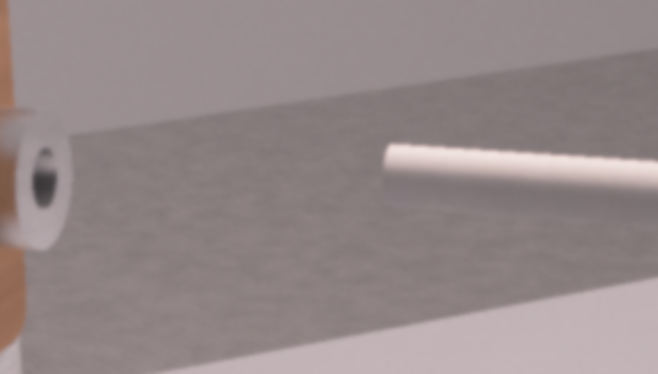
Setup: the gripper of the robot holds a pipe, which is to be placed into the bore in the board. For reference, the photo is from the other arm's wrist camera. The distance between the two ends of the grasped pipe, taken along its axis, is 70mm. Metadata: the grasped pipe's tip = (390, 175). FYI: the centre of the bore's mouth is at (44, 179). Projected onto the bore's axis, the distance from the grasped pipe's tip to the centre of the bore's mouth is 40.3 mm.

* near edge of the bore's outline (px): (32, 178)
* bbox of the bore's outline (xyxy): [32, 147, 57, 210]
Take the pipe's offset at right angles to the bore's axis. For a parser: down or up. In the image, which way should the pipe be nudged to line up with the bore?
down
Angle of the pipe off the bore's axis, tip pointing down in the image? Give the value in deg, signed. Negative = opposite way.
-2
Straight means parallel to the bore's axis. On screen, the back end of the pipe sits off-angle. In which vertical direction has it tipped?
Down
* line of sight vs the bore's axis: 67 degrees
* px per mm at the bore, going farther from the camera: 3.2
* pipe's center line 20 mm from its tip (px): (592, 190)
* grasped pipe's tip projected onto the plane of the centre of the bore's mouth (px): (47, 158)
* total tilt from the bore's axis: 2 degrees
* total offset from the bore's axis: 2.6 mm
